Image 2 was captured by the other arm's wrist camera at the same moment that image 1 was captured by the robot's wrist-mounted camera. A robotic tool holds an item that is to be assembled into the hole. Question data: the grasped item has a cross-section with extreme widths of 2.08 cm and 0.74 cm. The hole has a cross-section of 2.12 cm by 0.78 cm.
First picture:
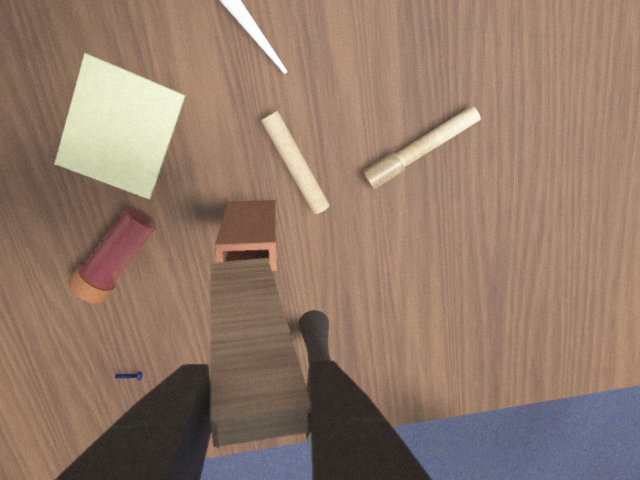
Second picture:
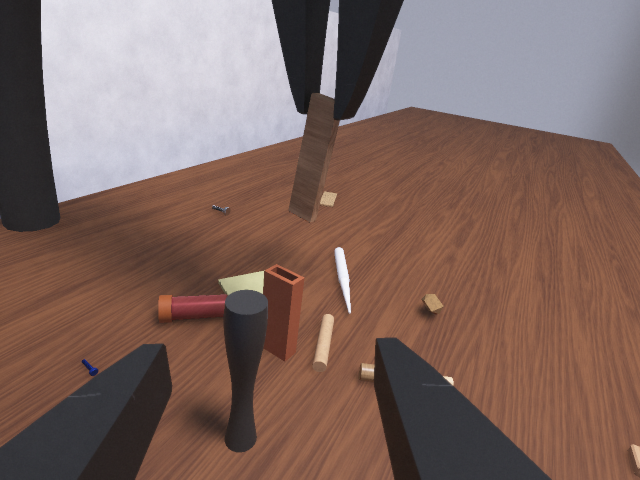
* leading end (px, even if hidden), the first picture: (240,268)
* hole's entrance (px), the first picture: (246,258)
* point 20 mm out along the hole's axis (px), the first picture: (243,276)
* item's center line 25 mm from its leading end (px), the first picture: (244,298)
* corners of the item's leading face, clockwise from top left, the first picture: (212,262), (266,258), (267,273), (213,278)
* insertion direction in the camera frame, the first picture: [-0.08, -0.34, 0.94]
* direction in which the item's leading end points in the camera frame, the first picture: [-0.20, -0.33, 0.92]
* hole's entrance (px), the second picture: (284,273)
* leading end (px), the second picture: (301,216)
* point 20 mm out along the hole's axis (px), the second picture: (286,250)
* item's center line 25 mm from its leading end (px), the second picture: (308,185)
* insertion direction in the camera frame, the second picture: [-0.12, 0.89, 0.44]
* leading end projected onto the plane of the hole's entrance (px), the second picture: (296,267)
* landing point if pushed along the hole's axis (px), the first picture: (246,230)

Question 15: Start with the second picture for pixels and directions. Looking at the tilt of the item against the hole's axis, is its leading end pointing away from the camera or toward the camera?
away

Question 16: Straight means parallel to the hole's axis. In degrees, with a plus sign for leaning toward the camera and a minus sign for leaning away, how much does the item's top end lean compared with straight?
+4°

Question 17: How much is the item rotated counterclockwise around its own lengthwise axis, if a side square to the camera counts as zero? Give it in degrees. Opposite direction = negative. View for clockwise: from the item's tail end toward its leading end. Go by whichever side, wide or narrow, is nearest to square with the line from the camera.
-32

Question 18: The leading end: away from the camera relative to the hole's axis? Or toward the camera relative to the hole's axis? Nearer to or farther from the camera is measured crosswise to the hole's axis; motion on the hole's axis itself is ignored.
away

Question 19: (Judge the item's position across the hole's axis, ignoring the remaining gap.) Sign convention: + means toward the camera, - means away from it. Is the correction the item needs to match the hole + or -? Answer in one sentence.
The correction is +.

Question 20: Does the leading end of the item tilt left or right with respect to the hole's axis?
left

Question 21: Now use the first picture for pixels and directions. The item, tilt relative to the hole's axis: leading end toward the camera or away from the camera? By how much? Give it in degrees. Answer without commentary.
1° away

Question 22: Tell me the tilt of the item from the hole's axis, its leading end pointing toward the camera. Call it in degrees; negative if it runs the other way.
-1
